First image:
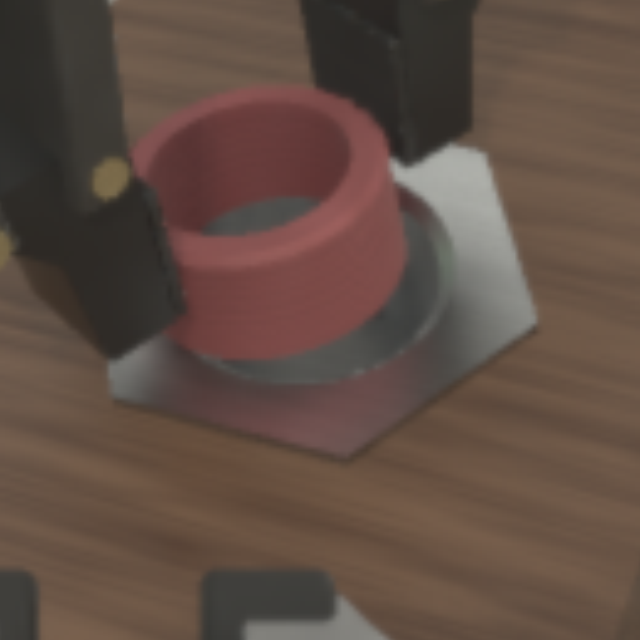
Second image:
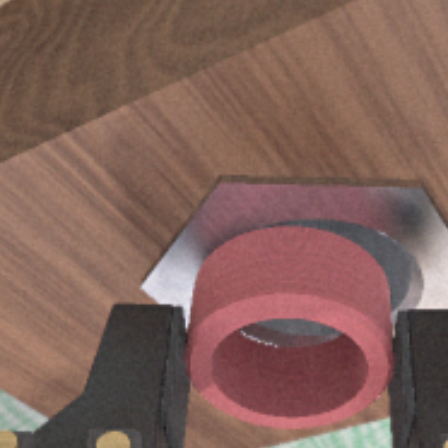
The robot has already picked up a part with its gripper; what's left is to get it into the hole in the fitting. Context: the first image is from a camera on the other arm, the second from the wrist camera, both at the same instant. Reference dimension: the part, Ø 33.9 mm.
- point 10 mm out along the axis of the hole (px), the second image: [315, 337]
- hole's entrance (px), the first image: [305, 267]
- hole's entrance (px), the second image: [315, 290]
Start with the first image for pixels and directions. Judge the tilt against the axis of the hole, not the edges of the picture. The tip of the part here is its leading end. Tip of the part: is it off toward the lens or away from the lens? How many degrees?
Toward the lens, 6°
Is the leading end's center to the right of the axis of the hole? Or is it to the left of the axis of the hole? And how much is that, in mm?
4.1 mm left
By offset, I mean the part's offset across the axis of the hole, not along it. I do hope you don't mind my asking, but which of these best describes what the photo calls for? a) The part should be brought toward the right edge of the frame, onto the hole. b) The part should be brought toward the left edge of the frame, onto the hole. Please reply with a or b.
a
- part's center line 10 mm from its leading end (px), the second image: [290, 343]
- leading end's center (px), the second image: [291, 299]
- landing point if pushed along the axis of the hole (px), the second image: [292, 286]
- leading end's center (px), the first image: [272, 263]
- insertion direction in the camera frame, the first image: [0.18, 0.54, 0.82]
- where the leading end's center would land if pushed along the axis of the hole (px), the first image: [274, 279]
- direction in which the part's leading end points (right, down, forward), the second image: [0.01, -0.74, 0.67]
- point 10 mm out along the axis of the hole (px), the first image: [298, 213]
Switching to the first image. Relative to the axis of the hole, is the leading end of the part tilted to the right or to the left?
right
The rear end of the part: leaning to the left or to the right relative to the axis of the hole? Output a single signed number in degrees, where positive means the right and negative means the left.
-4
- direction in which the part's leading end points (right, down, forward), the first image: [0.25, 0.61, 0.75]
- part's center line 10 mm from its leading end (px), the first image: [256, 203]
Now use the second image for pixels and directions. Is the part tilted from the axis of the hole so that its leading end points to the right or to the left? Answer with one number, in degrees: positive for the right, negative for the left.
0
